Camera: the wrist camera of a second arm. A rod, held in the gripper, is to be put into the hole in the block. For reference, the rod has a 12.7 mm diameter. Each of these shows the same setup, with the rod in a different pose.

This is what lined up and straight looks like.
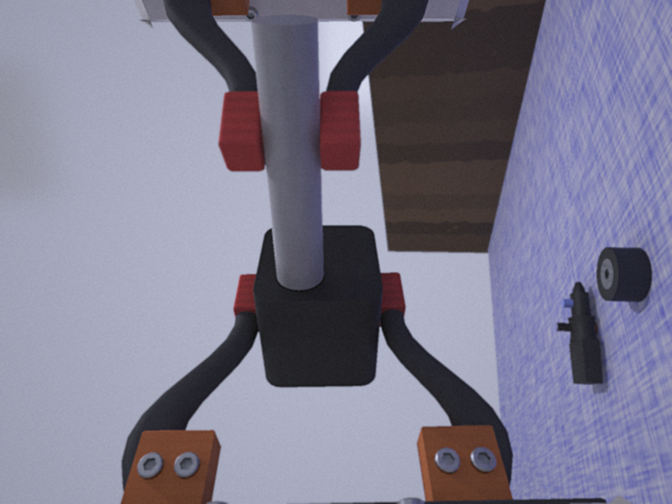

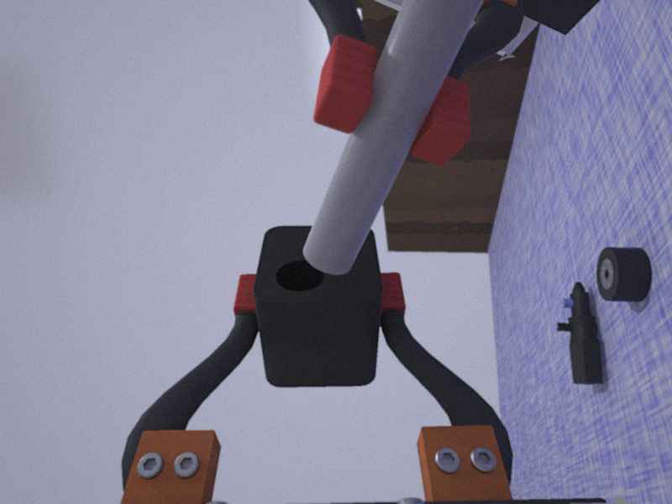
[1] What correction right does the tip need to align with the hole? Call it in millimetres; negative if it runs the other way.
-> -7

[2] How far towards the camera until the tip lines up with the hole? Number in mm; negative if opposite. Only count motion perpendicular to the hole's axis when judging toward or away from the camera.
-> -7
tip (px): [327, 257]
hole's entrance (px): [300, 275]
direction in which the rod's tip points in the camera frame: [-0.35, 0.77, 0.54]

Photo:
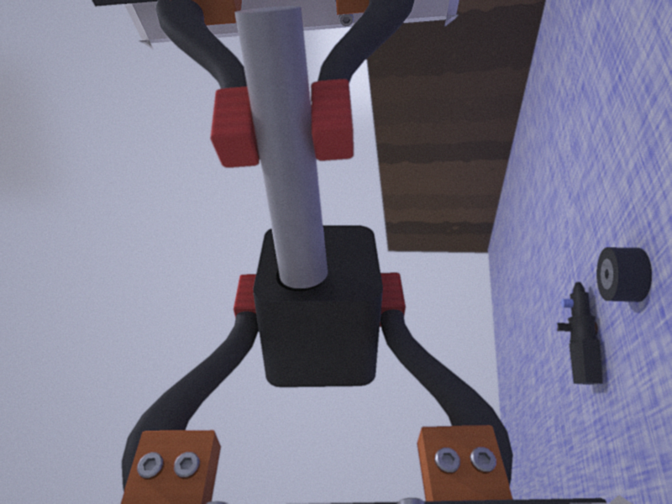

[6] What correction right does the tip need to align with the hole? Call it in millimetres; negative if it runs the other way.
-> -1

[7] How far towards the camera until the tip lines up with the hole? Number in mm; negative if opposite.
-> -2
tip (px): [303, 273]
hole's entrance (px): [300, 275]
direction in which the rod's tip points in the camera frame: [0.07, 0.84, 0.54]
